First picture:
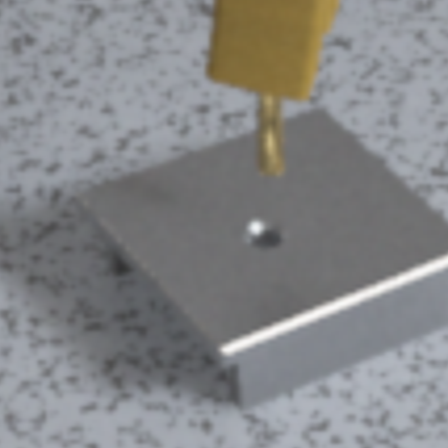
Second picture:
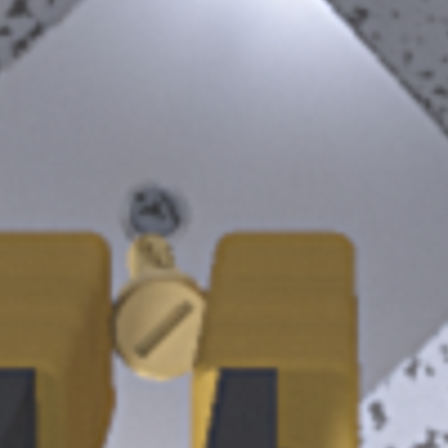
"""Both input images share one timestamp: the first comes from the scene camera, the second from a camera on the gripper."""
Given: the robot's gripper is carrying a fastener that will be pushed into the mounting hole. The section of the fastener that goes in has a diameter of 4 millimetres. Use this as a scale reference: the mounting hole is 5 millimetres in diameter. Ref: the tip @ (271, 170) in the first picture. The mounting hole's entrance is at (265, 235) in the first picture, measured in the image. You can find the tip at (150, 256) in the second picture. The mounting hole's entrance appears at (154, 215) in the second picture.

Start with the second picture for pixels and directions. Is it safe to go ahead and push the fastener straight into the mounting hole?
Not yet. Tilt the fastener's rear end 8° left, pivoting on its tip. Shift the fastener 0.1 cm left and 0.1 cm toward the top of the picture. Then guide it straight in.
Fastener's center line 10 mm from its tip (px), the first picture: (270, 110)
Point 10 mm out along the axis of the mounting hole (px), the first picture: (263, 182)
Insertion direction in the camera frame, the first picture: [-0.05, 0.74, 0.67]
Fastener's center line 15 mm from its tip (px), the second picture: (158, 297)
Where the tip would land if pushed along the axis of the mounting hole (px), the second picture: (163, 226)
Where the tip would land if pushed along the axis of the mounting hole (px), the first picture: (273, 232)
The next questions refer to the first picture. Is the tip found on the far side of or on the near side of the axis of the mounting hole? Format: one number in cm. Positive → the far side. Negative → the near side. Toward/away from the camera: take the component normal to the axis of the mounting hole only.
0.1
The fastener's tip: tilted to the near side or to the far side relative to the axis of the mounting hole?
Near side
